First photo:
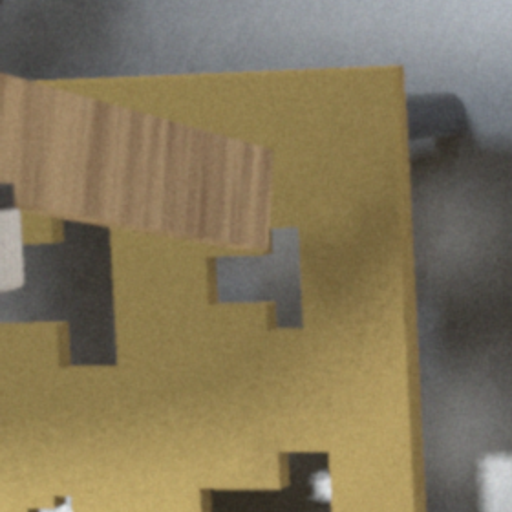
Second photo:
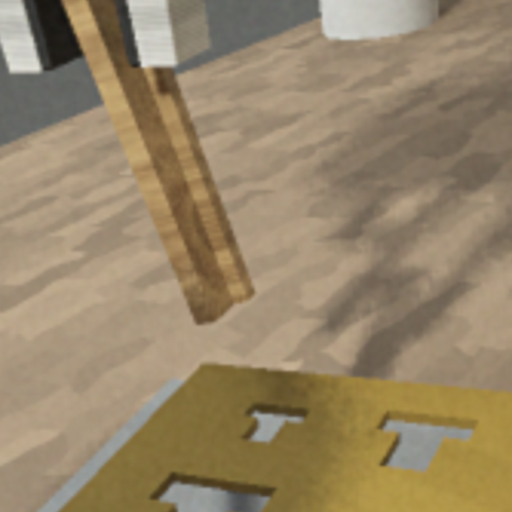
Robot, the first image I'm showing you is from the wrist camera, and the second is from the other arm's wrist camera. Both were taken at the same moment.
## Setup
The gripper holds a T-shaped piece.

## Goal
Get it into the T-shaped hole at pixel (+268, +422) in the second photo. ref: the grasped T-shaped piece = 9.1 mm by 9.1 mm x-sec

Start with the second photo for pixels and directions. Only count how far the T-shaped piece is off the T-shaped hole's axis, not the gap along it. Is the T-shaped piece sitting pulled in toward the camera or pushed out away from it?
Pushed out away from the camera, 10.6 mm.
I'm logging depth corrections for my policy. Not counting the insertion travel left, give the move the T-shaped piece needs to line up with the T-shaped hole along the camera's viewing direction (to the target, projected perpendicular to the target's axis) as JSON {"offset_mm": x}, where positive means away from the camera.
{"offset_mm": -10.6}
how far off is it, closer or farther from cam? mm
farther, 10.6 mm
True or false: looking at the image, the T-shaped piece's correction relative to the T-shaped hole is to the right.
True
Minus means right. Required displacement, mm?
-4.3 mm
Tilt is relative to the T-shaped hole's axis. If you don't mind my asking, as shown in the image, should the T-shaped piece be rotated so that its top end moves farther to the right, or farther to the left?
Its top end should move 10° farther to the right.
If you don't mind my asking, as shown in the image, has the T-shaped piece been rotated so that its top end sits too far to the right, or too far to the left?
Its top end sits 10° too far to the left.
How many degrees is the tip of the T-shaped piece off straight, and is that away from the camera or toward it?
6°, toward the camera
